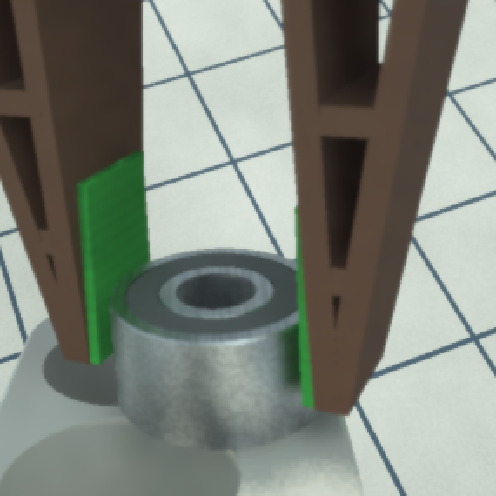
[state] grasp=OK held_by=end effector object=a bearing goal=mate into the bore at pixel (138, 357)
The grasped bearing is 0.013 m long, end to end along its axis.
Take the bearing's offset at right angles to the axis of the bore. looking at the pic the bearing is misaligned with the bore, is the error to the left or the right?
to the right

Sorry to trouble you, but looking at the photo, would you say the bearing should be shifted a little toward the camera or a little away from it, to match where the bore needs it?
away

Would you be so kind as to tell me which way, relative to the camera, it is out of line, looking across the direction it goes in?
Toward the camera

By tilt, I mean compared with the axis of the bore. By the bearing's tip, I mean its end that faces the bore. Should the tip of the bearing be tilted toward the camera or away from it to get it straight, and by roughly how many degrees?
Toward the camera, 3°

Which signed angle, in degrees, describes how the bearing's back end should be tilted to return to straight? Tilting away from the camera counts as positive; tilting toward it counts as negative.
+3°

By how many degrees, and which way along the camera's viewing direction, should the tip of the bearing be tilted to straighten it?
3° toward the camera
